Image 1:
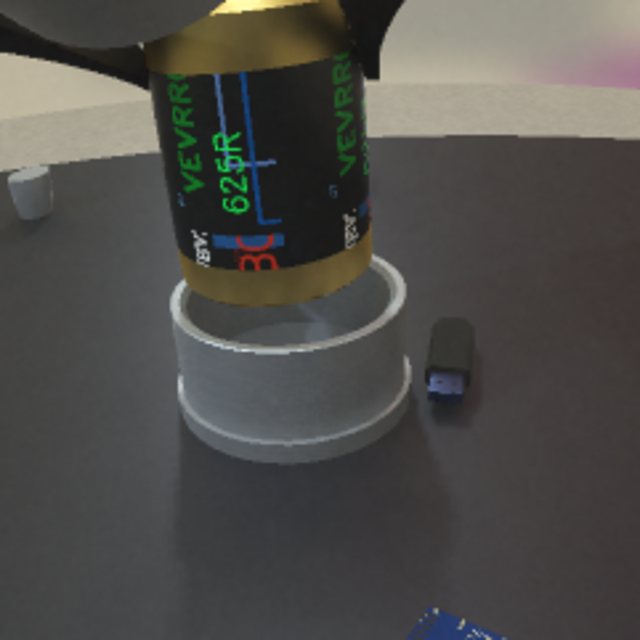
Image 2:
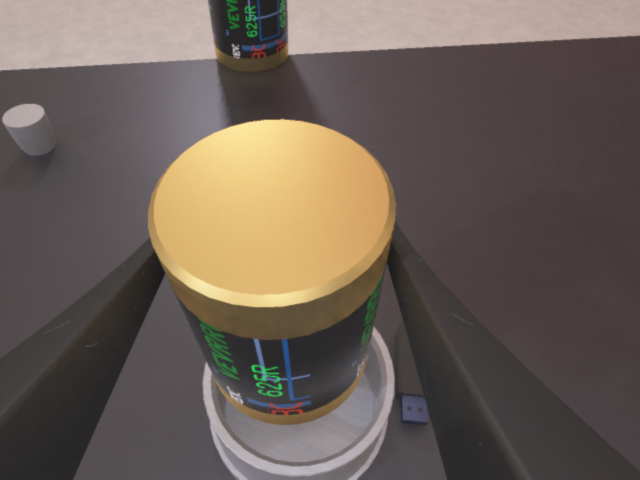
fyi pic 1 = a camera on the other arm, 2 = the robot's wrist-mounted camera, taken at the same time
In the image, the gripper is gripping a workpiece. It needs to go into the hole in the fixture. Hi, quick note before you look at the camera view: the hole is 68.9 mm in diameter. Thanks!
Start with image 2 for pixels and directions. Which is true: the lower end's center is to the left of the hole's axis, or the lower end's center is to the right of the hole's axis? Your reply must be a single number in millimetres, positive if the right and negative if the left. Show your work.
Lower end at [289, 346], hole at [299, 372]
Gap along the axis ≈ 5.9 mm
Pushed straight in, it lands at [289, 352]
Its miss has a component of 9.6 px to the left
Scale that way ≈ 2.38 px/mm
Offset = 9.6 / 2.38 = 4.0 mm
So: -4.0

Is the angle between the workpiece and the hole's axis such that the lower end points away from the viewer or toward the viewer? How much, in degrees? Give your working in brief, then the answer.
If it were straight, the workpiece would be seen about 26° from end-on
It's seen about 25° from end-on
Its top leans 26 - 25 = 1° toward the viewer, so its lower end points away from the viewer
So: away, 1 degree

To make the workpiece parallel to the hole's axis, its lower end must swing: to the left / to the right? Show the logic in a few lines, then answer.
Lower end at [289, 346]
50 mm back along its center line: [282, 282]
If it were straight, that would be at [286, 278]
The difference has a component of 4.7 px to the left
At about 2.99 px/mm, that's 4.7 / 2.99 = 1.6 mm
Its top leans asin(1.6 / 50) = 2° that way, so its lower end points to the right
So: left

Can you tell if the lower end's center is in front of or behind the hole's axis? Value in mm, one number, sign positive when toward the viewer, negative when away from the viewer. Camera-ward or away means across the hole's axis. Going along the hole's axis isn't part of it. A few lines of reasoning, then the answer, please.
Image 2: lower end at [289, 346], hole at [299, 372]
Image 1: lower end at [277, 262], hole at [287, 289]
Let g be the gap along the axis, d the offset away from image 2's camera, and s the offset to the right in image 2
s ≈ -4.1 mm
In image 2 it looks 10.5 mm out along the axis: 0.4 g + 0.92 d + 0.02 s = 10.5
In image 1 it looks 9.5 mm out along the axis: 0.89 g + 0.45 d - 0.06 s = 9.5
Solving: g = 5.9 mm, d = 8.9 mm
So: -8.9
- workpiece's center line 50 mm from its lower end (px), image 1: [261, 123]
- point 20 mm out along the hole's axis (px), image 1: [283, 234]
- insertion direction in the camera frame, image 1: [0.03, 0.79, 0.61]
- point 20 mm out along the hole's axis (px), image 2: [299, 350]
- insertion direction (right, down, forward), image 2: [-0.03, 0.63, 0.78]
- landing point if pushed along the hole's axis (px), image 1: [278, 277]

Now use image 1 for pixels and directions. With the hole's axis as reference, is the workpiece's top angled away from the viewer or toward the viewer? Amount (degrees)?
toward, 1 degree
